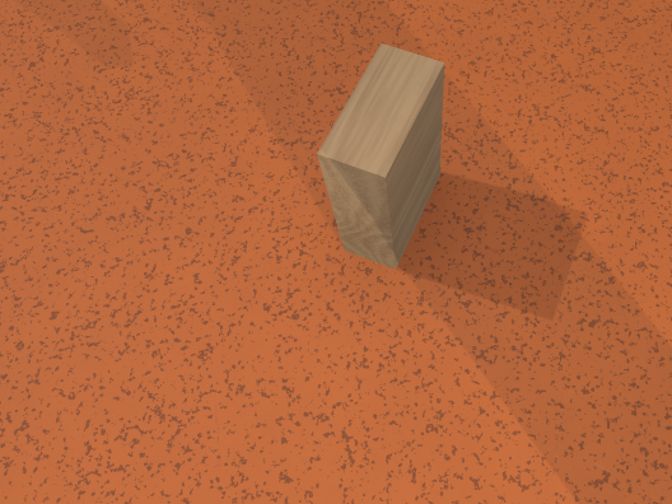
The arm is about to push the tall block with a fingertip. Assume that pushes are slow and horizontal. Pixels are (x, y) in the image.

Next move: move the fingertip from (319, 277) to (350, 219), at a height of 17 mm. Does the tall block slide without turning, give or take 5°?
No.
